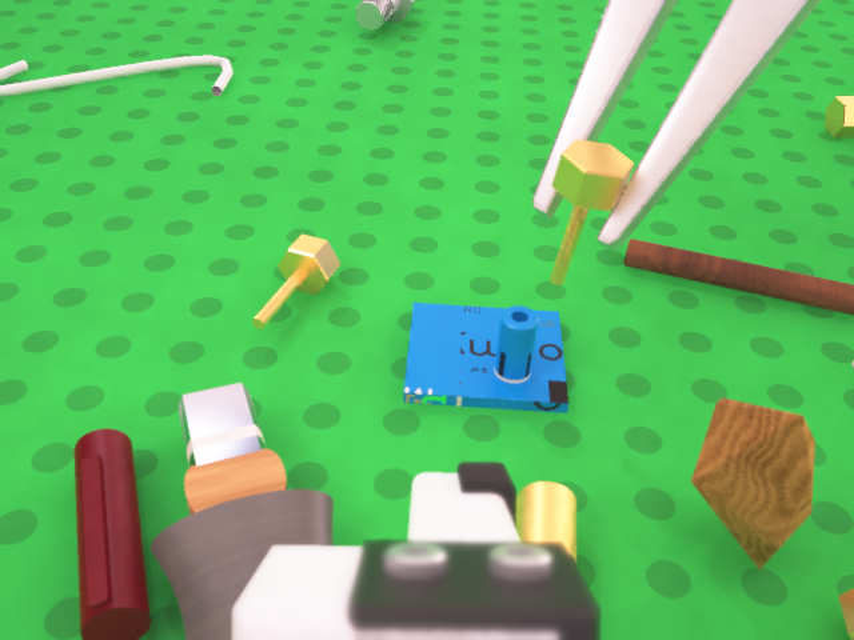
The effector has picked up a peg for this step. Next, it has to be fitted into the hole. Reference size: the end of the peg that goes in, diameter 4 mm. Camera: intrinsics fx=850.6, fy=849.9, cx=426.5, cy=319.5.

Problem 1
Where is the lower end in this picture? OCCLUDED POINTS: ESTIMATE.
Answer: [556, 280]
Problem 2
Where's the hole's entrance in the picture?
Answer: [519, 316]
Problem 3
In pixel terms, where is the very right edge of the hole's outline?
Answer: [528, 318]
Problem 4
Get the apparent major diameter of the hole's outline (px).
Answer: 17 px
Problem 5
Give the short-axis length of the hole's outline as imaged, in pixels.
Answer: 11 px
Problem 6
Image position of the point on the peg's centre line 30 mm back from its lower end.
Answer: [588, 187]
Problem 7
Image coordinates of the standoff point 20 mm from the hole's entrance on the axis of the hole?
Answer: [528, 256]
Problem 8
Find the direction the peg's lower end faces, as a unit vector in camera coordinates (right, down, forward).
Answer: [-0.17, 0.75, 0.64]
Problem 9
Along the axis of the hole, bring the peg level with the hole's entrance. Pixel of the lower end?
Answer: [552, 308]
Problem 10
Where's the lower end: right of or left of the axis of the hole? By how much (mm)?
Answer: right, 8.5 mm
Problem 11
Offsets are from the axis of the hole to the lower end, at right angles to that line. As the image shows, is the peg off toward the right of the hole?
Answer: Yes
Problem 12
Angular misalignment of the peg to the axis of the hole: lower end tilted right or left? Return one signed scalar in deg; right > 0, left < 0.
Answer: -8
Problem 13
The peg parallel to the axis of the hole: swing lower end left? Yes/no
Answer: no
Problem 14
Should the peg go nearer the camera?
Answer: Yes
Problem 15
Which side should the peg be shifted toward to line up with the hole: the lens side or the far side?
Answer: the lens side
